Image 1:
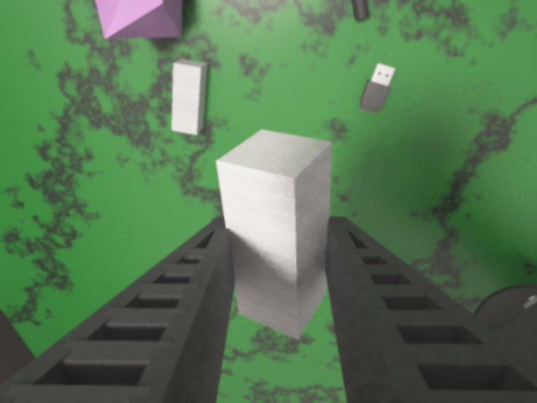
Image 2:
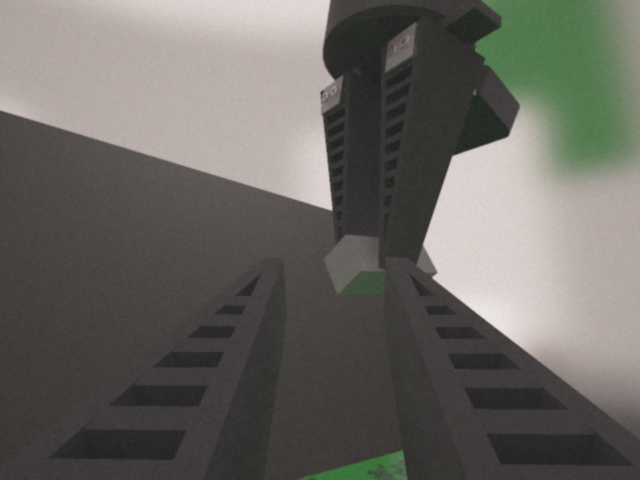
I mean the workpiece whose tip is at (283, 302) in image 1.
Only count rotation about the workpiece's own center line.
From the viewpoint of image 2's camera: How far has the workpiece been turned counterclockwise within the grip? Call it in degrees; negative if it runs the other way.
28.9
